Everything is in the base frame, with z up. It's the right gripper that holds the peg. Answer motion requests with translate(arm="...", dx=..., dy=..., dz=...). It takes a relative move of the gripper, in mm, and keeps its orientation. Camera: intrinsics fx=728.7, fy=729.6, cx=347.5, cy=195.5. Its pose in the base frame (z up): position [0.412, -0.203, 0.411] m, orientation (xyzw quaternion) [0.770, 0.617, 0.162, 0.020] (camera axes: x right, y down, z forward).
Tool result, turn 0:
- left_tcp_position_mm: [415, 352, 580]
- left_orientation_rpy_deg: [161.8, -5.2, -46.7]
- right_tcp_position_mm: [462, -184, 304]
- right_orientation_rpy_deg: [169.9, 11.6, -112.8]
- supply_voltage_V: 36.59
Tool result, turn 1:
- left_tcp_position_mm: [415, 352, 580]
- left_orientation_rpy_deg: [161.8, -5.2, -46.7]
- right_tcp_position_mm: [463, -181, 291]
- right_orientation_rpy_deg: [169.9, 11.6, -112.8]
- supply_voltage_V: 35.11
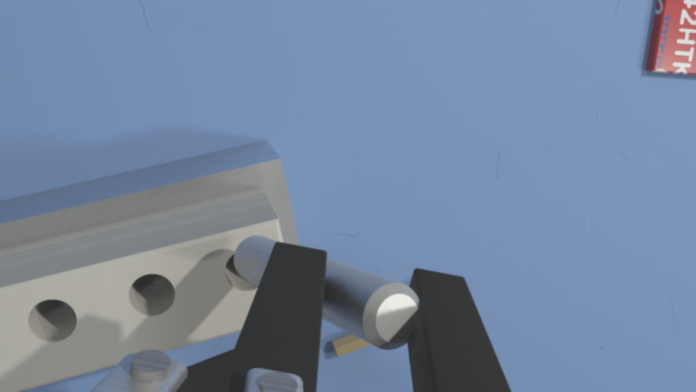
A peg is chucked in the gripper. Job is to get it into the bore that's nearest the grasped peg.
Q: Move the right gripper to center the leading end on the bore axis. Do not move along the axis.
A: translate(arm="right", dx=7, dy=-2, dz=0)
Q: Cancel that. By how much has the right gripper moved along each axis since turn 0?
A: [1, 3, -13]
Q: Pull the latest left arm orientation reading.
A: [161.8, -5.2, -46.7]
